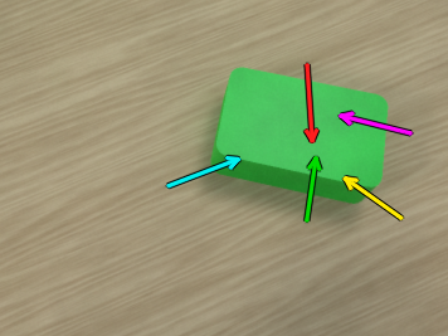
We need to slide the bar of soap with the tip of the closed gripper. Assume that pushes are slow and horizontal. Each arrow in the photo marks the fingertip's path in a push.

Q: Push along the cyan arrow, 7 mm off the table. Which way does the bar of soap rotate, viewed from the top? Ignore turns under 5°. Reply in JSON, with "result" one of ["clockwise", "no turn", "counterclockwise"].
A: {"result": "no turn"}

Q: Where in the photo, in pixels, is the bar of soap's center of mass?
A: [297, 134]

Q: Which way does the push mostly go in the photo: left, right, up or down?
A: right

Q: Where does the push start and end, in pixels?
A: From [168, 185] to [238, 159]
